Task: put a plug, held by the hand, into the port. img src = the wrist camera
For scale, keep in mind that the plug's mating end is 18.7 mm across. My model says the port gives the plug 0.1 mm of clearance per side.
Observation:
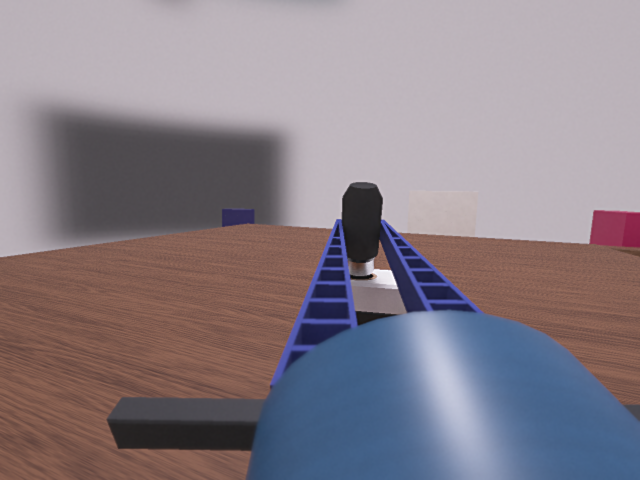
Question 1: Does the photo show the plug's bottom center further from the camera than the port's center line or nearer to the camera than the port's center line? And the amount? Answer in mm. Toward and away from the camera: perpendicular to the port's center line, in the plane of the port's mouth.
Unclear from this view: probably between 6.0 mm nearer and 4.0 mm further. I'd look again from closer, or from another side.
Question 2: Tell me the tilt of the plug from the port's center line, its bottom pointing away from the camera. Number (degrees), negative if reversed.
+16
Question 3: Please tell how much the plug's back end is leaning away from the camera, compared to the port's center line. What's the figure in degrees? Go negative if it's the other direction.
-16
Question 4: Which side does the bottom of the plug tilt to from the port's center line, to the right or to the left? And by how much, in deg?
Left, 1°
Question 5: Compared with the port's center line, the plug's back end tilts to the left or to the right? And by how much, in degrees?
Right, 1°
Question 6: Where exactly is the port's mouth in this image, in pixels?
(357, 275)
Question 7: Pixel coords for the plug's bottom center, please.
(357, 272)
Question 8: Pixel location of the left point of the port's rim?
(342, 274)
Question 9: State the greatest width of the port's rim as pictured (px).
31 px
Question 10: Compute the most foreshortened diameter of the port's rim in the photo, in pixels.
8 px
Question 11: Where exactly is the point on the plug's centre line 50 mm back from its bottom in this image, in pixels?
(363, 191)
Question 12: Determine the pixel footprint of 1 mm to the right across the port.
1.7
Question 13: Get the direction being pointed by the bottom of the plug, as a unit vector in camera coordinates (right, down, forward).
[-0.01, 0.92, 0.39]
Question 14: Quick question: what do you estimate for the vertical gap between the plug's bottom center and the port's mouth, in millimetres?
1.9 mm
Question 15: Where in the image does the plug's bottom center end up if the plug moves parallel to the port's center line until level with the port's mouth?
(357, 275)
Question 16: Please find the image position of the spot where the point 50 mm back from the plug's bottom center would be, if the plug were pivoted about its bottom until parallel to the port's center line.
(360, 188)
